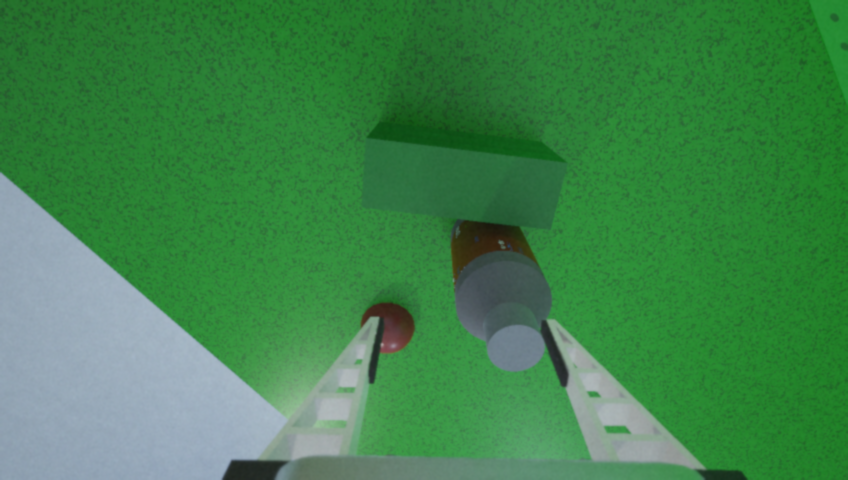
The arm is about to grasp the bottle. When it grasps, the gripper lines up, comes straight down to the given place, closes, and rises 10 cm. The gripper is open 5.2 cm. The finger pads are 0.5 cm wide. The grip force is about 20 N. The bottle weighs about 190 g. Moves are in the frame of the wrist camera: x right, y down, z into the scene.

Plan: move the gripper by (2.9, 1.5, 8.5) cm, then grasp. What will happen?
It's held firmly, and lifts cleanly.

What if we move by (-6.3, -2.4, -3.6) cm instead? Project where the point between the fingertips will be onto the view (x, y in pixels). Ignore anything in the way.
(220, 255)

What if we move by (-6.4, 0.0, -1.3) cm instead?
(254, 332)

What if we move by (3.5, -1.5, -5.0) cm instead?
(643, 298)

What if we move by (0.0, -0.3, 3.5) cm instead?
(454, 301)

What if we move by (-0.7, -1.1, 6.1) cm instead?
(435, 276)

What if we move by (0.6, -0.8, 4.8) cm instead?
(466, 284)

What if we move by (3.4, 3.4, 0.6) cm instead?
(558, 416)

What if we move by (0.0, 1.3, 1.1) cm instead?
(459, 353)
